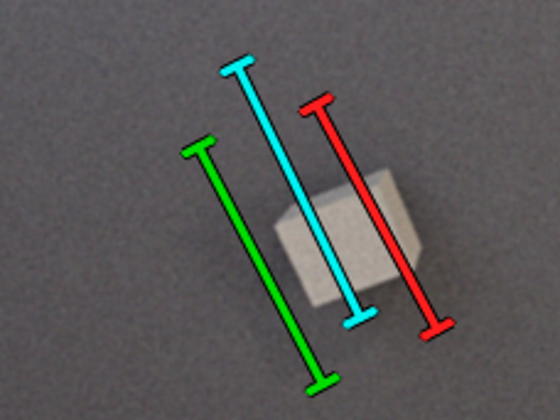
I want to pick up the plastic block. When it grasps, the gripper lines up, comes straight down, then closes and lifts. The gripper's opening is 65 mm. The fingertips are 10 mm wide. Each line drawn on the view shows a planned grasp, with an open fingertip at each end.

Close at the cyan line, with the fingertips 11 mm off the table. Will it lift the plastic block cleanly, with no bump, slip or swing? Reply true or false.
true
